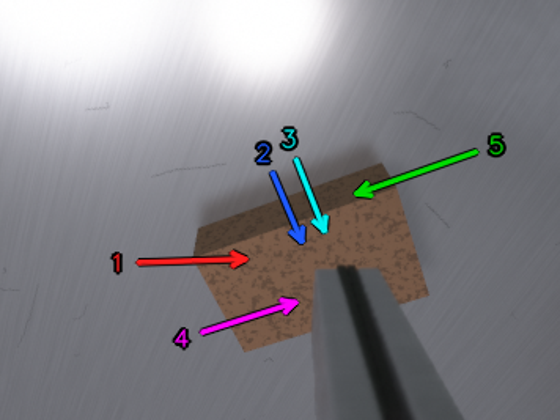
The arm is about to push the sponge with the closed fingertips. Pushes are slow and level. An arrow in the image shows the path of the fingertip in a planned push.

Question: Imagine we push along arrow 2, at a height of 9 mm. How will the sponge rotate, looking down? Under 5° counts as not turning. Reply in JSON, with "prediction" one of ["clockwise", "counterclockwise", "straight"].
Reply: {"prediction": "straight"}
